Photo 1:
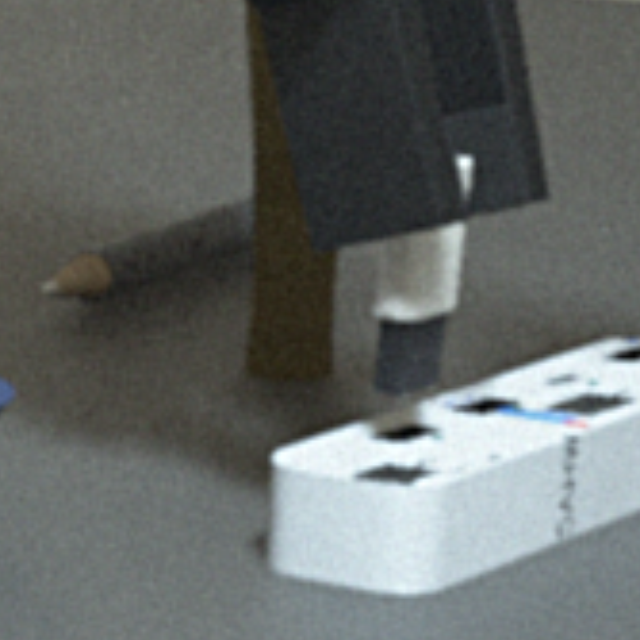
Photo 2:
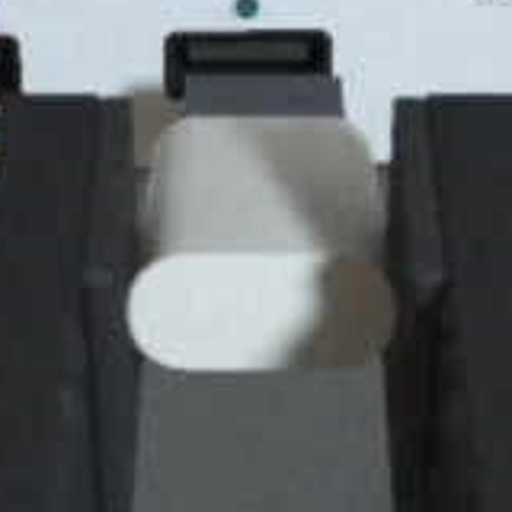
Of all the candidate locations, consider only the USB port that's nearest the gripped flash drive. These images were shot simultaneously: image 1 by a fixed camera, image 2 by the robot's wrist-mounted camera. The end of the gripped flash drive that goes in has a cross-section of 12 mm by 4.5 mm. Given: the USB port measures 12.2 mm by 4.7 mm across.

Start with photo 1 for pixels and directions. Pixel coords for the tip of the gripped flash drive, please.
(405, 388)
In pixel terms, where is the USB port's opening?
(406, 433)
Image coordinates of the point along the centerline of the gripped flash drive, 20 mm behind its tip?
(420, 258)
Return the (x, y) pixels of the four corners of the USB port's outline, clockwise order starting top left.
(371, 438), (411, 424), (440, 429), (400, 443)
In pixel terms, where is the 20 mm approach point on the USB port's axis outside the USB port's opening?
(415, 304)
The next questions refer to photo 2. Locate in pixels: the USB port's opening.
(248, 65)
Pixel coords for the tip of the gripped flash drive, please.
(263, 100)
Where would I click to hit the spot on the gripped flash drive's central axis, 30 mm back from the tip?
(262, 278)
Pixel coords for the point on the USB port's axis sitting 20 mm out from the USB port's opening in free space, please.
(245, 174)
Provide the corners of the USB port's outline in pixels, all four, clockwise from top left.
(171, 39), (323, 37), (323, 91), (173, 93)
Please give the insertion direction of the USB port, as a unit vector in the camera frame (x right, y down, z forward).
[0.00, -0.27, 0.96]
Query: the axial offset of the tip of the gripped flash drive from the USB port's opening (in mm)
7.3 mm
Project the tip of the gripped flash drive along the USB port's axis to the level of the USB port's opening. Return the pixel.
(263, 64)
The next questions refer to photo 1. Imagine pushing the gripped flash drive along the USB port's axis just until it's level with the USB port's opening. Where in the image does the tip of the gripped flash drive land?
(402, 435)
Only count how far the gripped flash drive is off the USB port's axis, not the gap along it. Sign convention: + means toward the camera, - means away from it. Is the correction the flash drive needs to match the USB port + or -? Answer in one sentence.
The correction is -.
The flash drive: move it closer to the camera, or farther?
Farther
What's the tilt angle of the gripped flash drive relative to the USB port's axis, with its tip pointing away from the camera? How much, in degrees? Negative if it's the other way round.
1
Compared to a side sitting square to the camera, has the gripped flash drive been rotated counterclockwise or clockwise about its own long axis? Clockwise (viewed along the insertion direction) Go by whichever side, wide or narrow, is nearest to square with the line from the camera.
Clockwise
